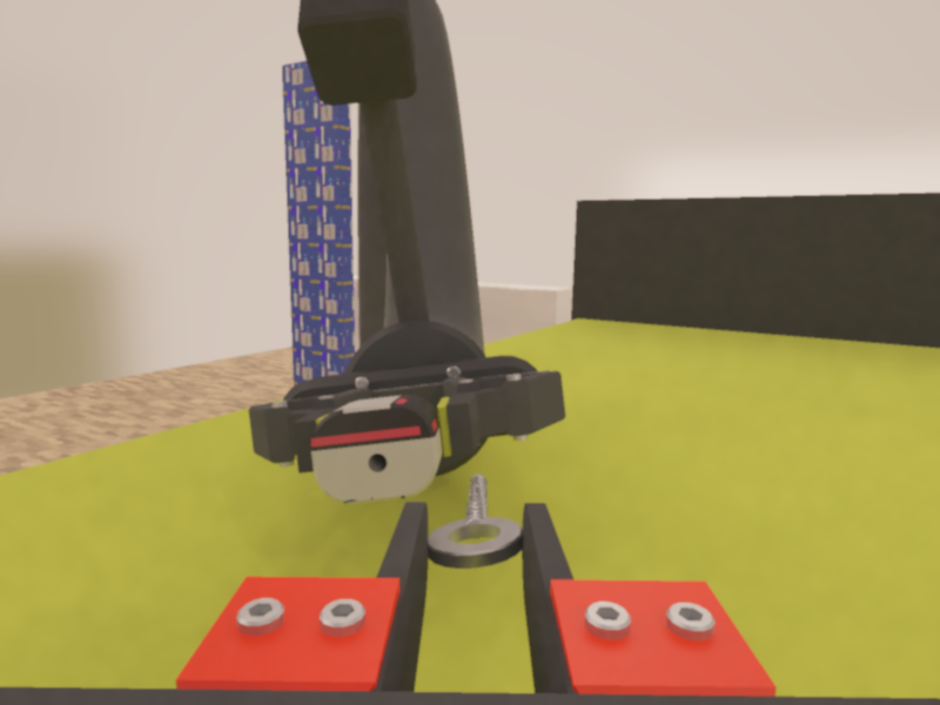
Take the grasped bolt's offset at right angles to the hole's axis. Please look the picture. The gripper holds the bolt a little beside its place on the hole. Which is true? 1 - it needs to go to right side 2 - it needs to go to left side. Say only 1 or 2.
2
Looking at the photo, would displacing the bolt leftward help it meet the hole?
Yes
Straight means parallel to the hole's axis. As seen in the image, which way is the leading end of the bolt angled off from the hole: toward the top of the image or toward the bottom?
top
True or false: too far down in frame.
True
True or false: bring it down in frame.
False
